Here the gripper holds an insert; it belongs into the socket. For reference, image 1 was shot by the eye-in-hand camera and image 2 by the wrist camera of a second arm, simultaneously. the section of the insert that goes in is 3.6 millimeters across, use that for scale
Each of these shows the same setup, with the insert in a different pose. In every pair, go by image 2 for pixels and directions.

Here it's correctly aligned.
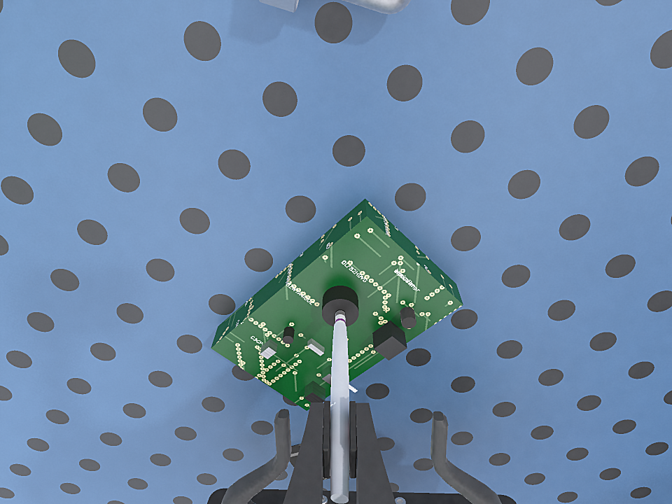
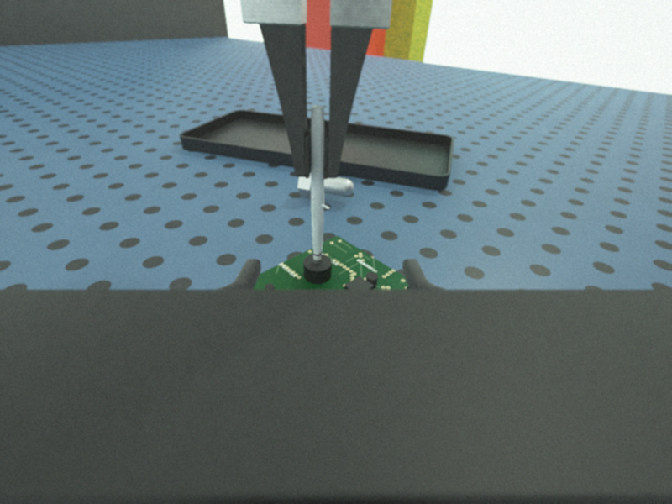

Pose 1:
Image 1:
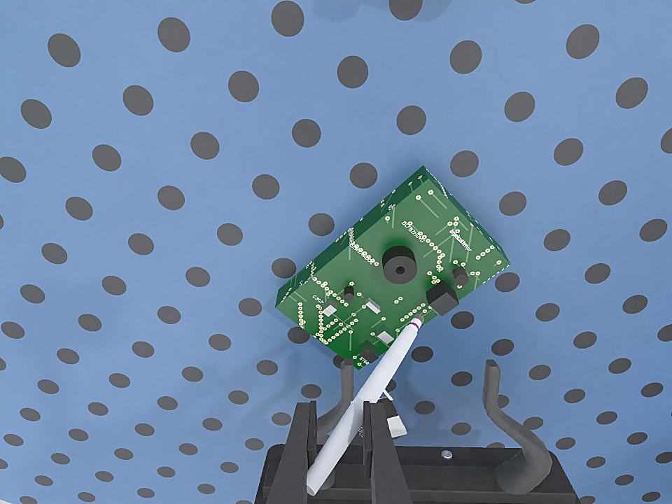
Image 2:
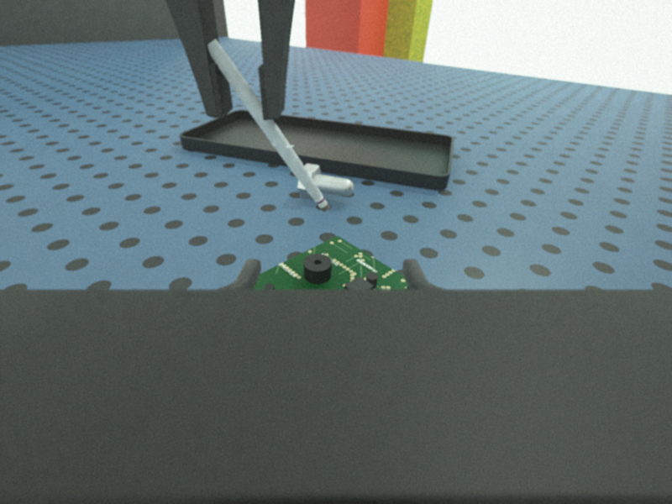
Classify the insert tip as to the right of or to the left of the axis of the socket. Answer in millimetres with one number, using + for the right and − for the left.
3.6
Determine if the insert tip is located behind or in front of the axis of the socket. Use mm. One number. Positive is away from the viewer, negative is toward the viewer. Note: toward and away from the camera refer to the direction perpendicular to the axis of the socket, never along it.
-0.7
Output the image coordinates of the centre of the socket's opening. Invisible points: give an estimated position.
(317, 262)
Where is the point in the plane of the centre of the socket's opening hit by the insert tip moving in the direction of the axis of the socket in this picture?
(325, 263)
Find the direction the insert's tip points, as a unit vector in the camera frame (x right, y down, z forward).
[0.49, 0.65, 0.58]

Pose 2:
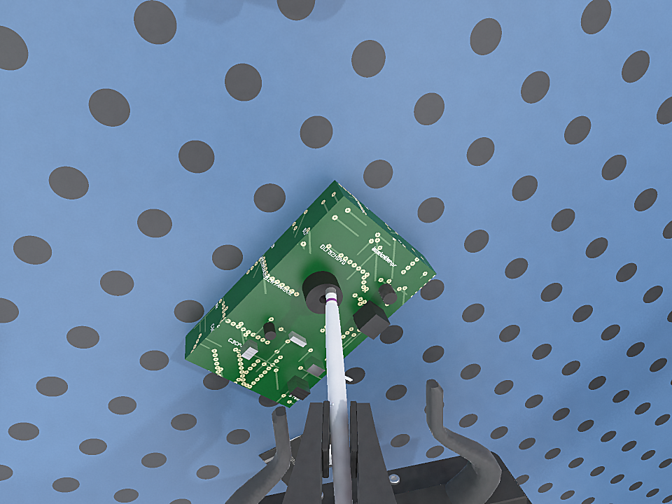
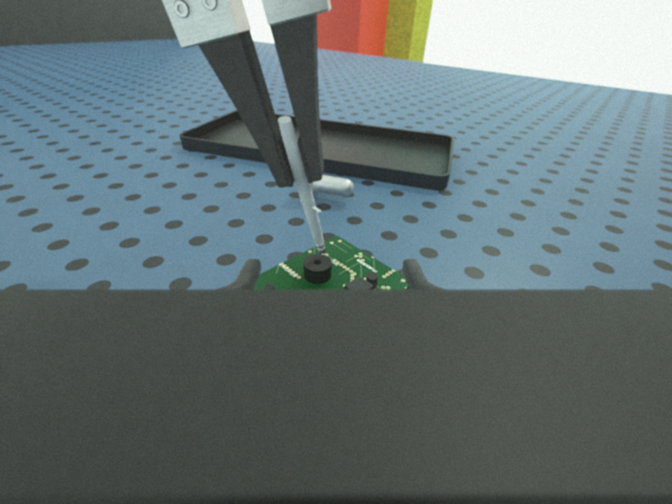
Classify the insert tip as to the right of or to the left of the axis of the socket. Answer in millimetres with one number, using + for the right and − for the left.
2.1
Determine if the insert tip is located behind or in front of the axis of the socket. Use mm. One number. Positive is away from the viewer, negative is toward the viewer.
5.4
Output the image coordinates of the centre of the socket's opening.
(317, 262)
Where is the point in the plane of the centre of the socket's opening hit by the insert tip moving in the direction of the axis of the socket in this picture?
(322, 255)
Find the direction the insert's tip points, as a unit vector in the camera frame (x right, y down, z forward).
[0.14, 0.61, 0.78]

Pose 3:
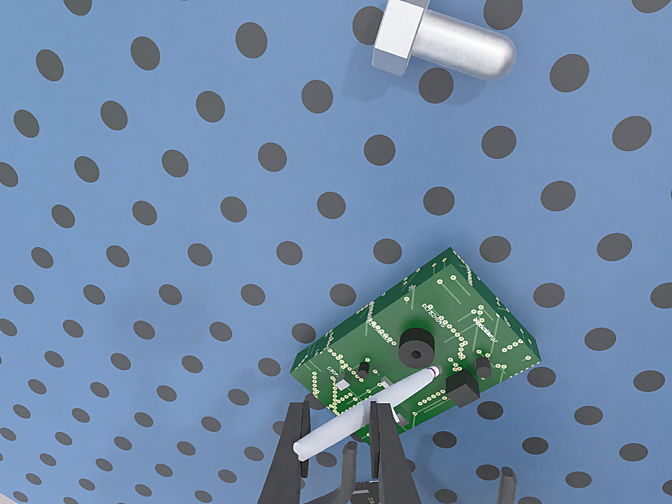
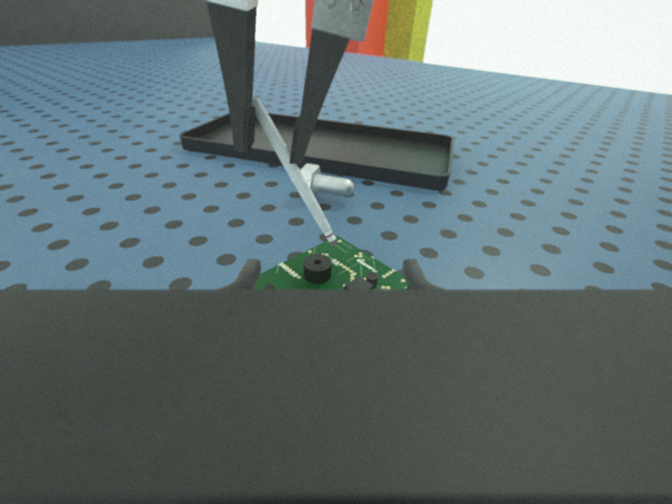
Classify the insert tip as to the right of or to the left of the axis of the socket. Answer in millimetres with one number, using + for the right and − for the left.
7.8
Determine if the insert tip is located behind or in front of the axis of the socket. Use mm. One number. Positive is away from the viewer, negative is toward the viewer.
2.0
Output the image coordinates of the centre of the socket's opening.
(317, 262)
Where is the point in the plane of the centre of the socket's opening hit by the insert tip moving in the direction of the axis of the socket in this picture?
(334, 259)
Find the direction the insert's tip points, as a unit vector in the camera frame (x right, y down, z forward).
[0.47, 0.83, 0.29]
